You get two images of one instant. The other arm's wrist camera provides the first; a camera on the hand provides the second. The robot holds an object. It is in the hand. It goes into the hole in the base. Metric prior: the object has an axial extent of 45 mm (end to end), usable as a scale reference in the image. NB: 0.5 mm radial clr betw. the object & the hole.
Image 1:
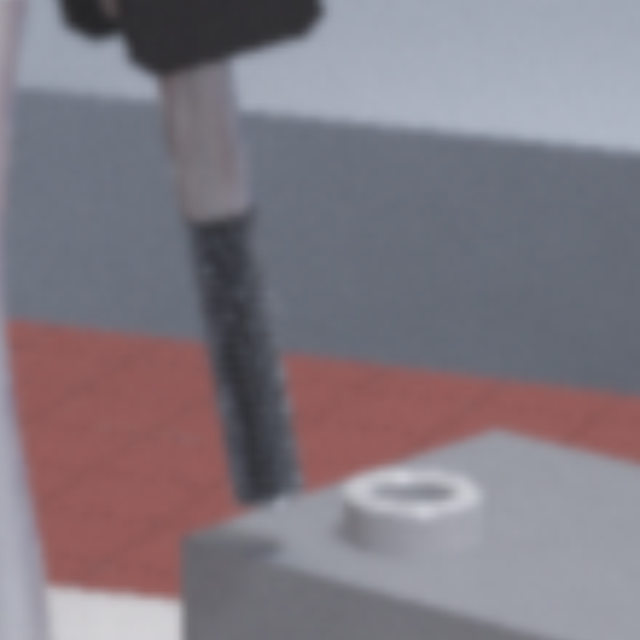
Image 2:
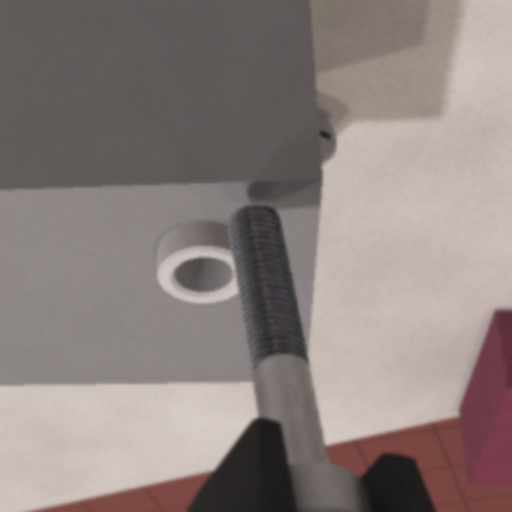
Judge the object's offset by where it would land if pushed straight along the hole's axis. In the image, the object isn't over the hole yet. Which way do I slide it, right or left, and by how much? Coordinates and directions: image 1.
Right, 11.3 mm

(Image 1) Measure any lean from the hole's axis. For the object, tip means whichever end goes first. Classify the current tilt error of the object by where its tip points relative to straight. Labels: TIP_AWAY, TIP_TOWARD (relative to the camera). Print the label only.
TIP_AWAY

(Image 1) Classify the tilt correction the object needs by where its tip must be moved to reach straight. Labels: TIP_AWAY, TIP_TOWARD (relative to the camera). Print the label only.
TIP_TOWARD

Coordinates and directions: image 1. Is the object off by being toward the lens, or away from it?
Toward the lens, 4.9 mm.

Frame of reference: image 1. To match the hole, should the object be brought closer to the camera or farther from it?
Farther

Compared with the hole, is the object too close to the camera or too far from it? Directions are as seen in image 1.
Too close

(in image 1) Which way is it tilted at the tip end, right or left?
right

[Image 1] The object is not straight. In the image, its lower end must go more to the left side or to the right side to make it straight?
left

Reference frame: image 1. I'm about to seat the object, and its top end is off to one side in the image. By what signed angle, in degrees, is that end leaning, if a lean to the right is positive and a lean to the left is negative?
-10.2°
